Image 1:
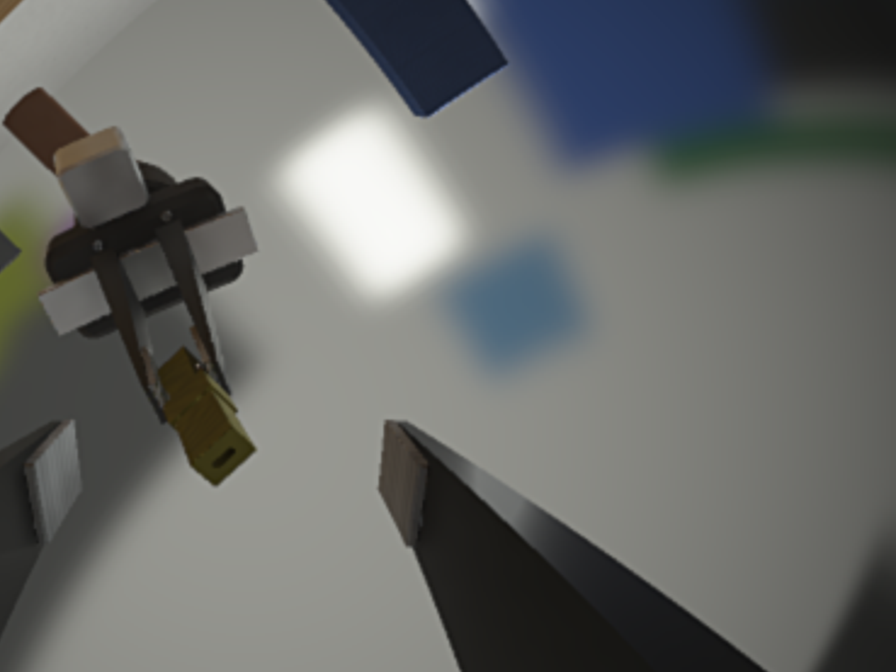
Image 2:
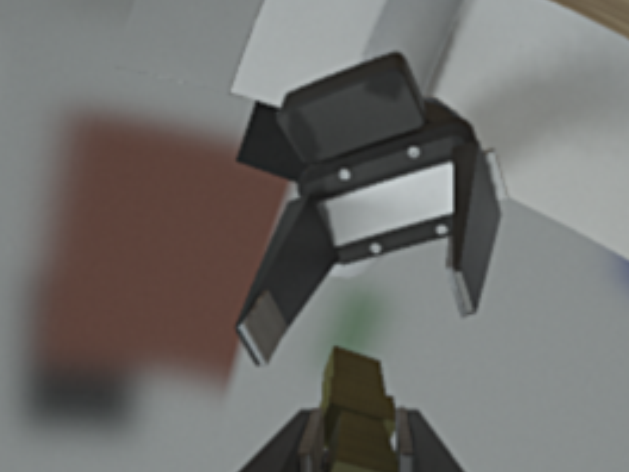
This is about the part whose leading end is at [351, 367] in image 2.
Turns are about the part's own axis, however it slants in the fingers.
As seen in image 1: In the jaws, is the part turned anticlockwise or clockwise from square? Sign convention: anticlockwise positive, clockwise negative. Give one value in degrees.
21
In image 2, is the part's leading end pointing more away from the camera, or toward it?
Away
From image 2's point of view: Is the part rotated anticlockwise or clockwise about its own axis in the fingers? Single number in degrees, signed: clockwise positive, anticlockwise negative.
21
